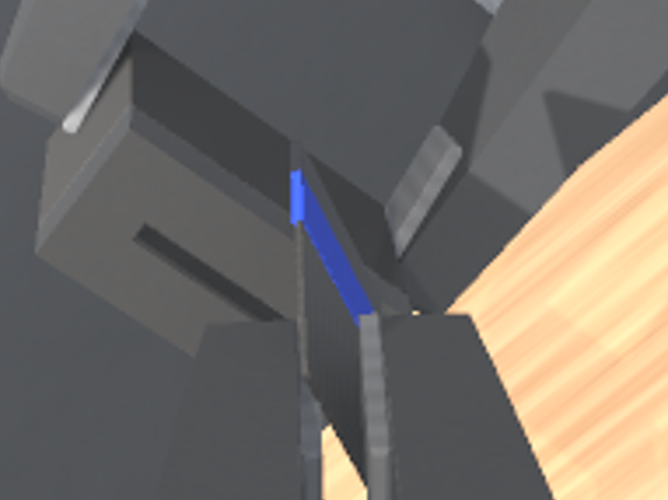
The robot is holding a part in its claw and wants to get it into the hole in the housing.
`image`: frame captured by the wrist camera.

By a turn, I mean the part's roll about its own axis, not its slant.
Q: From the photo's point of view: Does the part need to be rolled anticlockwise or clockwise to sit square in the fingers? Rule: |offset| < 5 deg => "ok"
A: Clockwise
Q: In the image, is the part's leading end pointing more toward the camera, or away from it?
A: Away
